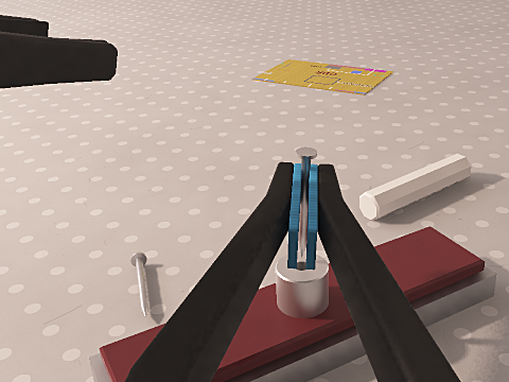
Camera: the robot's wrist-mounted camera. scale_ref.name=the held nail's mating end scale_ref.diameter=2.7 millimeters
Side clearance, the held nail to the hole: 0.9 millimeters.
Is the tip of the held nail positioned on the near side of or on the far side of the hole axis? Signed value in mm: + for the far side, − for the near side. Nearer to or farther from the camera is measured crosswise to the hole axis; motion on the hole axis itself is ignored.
2.5
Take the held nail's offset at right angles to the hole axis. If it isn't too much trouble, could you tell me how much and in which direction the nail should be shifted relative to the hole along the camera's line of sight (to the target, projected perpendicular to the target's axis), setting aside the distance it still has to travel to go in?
2.5 mm toward the camera
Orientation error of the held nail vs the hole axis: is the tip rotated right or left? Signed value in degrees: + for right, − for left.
-4
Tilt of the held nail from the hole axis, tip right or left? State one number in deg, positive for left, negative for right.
4
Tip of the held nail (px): (301, 256)
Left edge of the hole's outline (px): (294, 266)
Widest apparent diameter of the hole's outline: 15 px
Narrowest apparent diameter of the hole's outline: 9 px
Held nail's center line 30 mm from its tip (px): (305, 165)
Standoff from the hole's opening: 1.5 mm
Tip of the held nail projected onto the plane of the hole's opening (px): (301, 261)
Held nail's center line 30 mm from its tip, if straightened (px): (299, 164)
